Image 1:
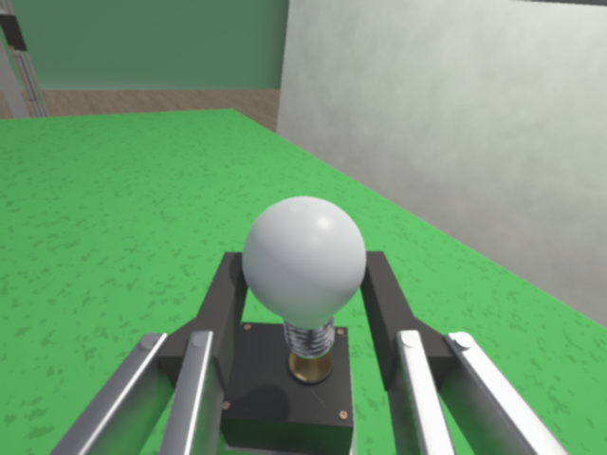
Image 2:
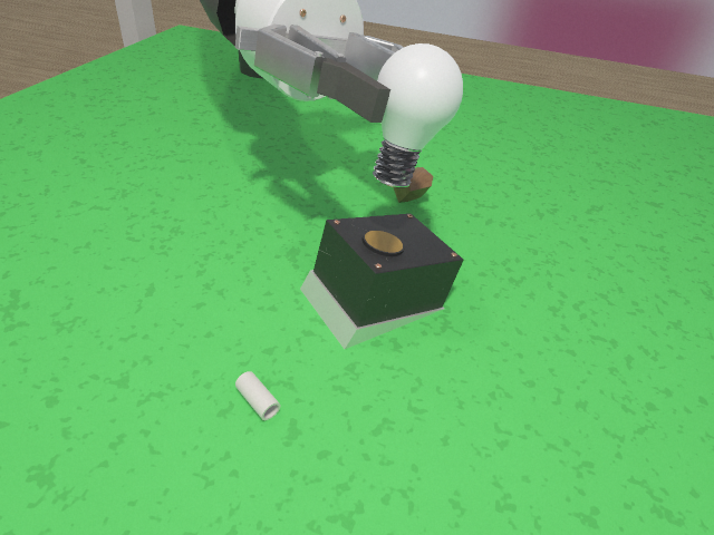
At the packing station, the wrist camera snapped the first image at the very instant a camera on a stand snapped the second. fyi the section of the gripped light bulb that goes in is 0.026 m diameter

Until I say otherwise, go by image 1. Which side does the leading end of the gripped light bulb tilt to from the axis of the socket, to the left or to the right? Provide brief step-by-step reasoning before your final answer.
Leading end at (310, 336)
50 mm back along its center line: (304, 269)
If it were straight, that would be at (307, 267)
The difference has a component of 3.2 px to the left
At about 2.32 px/mm, that's 3.2 / 2.32 = 1.4 mm
Its tail end leans asin(1.4 / 50) = 2° that way, so its leading end points to the right
Final answer: right

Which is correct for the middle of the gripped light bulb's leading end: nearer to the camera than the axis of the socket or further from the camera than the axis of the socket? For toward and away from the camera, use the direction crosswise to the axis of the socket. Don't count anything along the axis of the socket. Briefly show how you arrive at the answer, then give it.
Image 1: leading end at (310, 336), socket at (310, 359)
Image 2: leading end at (390, 179), socket at (383, 241)
Let g be the gap along the axis, d the offset away from image 1's camera, and s the offset to the right in image 1
s ≈ 0.3 mm
In image 1 it looks 11.1 mm out along the axis: 0.51 g + 0.86 d = 11.1
In image 2 it looks 38.8 mm out along the axis: 0.88 g - 0.31 d - 0.36 s = 38.8
Solving: g = 40.3 mm, d = -11.0 mm
Final answer: nearer
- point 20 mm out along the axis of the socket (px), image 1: (309, 341)
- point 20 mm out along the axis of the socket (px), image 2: (392, 215)
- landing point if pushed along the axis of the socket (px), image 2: (373, 232)
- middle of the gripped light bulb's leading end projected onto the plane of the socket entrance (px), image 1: (311, 376)
